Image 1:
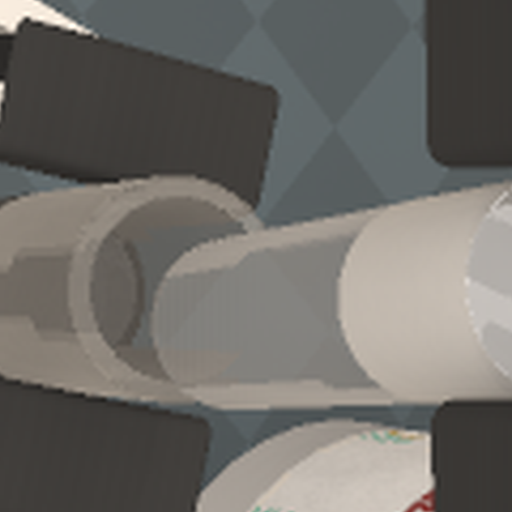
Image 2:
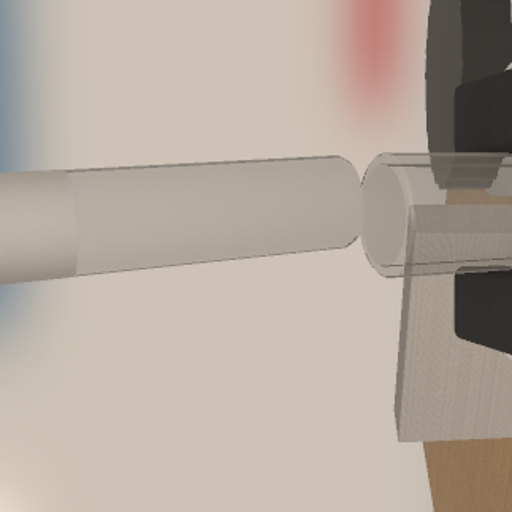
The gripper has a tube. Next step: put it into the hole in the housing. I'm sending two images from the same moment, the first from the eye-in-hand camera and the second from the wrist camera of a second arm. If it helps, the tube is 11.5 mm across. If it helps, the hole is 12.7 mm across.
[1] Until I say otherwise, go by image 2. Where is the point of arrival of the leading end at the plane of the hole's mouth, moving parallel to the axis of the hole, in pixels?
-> (373, 200)

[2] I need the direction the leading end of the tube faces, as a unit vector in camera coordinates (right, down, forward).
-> [0.85, -0.08, 0.51]

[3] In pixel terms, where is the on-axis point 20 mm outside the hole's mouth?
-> (221, 220)

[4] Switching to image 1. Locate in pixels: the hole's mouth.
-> (180, 289)

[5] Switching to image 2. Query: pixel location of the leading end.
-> (346, 201)

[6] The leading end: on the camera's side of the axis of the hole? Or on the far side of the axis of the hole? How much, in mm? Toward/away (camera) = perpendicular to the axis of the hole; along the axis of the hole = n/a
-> 2.5 mm to the far side

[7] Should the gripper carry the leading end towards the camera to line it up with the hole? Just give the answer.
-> Yes

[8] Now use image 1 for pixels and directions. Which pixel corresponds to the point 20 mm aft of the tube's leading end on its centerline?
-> (346, 311)

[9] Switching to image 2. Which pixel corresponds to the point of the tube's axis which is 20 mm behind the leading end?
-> (183, 214)

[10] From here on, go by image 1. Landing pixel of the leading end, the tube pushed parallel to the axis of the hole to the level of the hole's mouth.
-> (209, 324)

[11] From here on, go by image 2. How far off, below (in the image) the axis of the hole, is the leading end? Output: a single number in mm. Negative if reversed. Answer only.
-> -1.9

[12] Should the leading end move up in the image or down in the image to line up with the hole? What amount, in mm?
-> 1.9 mm down

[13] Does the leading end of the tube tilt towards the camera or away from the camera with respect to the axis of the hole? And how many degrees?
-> 0 degrees

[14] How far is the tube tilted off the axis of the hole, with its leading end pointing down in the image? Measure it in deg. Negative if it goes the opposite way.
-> -3

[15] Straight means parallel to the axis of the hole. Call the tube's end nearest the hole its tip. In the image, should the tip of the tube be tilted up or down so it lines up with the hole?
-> down

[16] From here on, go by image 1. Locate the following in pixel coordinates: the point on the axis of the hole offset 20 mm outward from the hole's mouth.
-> (287, 288)

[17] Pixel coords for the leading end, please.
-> (227, 324)

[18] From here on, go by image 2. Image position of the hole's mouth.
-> (382, 215)

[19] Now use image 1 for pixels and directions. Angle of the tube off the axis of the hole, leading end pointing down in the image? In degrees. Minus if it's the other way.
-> +3

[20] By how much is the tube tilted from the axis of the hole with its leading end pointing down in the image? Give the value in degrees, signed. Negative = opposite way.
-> +3
